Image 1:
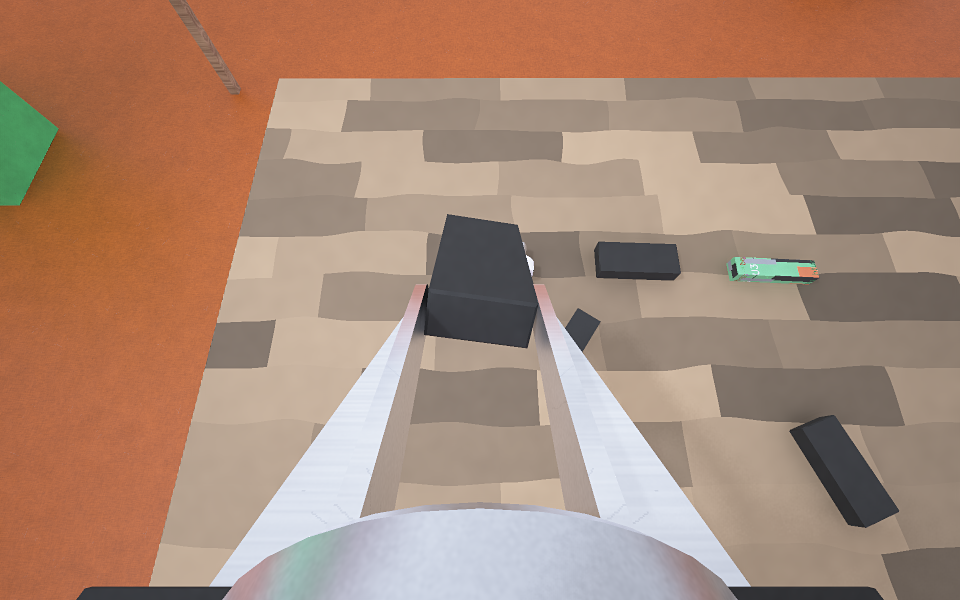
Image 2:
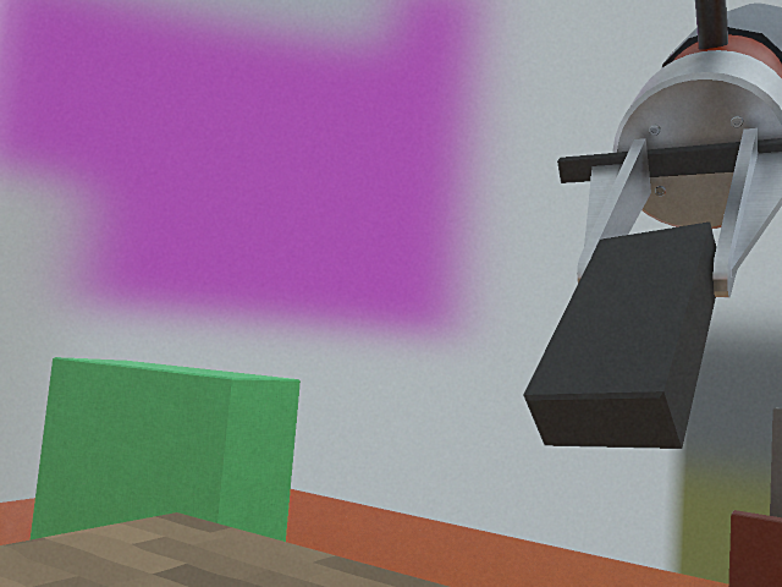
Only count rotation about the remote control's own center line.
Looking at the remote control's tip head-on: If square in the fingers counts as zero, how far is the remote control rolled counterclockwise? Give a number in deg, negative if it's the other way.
9
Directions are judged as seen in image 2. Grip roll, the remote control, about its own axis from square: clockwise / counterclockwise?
counterclockwise
